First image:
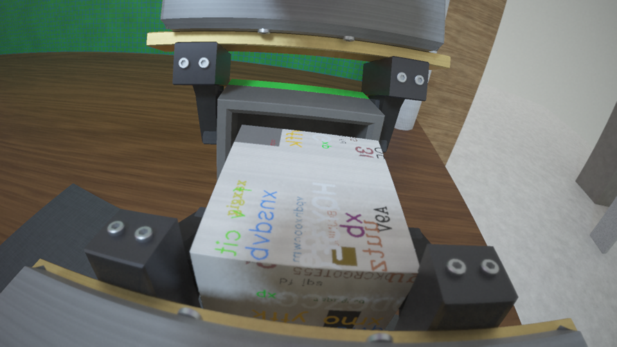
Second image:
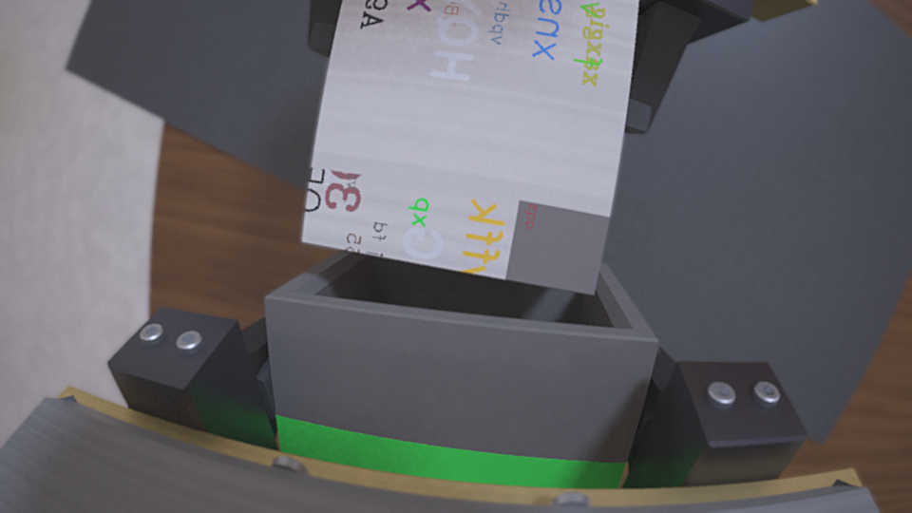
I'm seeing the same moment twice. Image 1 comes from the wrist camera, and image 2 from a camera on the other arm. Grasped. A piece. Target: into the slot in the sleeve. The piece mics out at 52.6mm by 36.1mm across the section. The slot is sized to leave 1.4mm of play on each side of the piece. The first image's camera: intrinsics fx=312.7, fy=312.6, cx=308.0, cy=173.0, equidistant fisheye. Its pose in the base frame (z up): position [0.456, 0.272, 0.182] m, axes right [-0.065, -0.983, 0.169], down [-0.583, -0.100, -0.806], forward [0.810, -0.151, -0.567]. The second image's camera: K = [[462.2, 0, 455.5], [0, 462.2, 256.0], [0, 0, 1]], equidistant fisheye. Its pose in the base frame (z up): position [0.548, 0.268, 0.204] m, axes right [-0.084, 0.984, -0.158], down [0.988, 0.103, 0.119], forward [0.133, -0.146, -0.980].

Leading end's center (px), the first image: x=305, y=171
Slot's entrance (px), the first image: x=296, y=163
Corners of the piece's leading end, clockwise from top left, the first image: x=242, y=124, x=378, y=140, x=358, y=210, x=241, y=198
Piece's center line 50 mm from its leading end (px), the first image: x=301, y=269
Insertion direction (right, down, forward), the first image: [-0.08, -0.49, 0.87]
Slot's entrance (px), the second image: x=470, y=276
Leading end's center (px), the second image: x=454, y=254
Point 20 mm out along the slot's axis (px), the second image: x=477, y=180
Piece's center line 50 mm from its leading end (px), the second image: x=493, y=23
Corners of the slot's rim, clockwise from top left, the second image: x=306, y=289, x=371, y=244, x=588, y=266, x=619, y=324
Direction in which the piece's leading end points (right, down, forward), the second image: [-0.16, 0.98, 0.15]
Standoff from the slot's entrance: 4 mm
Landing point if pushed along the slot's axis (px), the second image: x=453, y=273
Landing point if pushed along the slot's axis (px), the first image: x=304, y=166
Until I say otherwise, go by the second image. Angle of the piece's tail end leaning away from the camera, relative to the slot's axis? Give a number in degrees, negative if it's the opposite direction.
5.4
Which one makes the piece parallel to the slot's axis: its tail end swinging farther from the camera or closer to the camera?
Closer
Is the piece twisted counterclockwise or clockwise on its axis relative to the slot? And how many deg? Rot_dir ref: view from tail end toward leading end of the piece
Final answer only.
Counterclockwise, 0.7 degrees
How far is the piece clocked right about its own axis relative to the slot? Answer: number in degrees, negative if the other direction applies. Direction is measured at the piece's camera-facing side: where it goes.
0.7
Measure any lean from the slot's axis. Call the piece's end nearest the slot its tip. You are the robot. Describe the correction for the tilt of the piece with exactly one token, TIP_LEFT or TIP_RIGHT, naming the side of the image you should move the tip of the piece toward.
TIP_RIGHT
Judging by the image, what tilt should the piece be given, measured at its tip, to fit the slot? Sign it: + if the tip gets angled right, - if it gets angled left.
5.4°
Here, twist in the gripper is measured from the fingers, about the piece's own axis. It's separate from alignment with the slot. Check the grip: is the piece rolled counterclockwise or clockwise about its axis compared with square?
Clockwise
